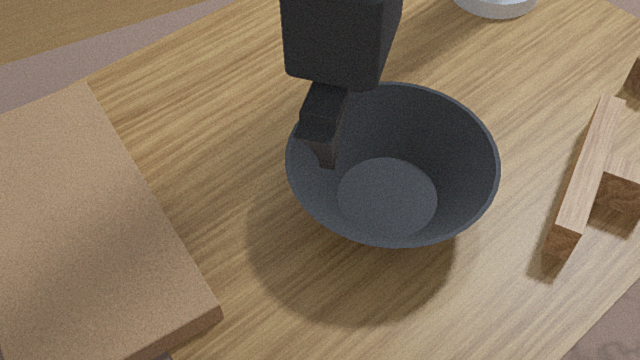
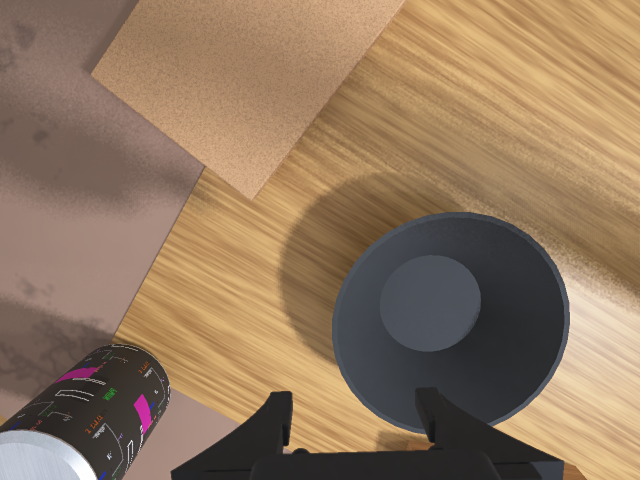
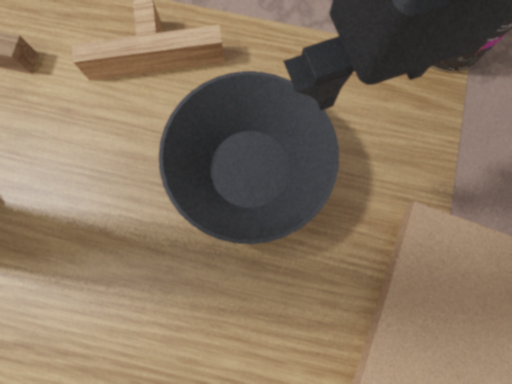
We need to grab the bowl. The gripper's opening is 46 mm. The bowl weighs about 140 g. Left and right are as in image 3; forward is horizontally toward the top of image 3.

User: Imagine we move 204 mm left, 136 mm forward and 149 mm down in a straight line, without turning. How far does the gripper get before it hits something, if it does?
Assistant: About 226 mm
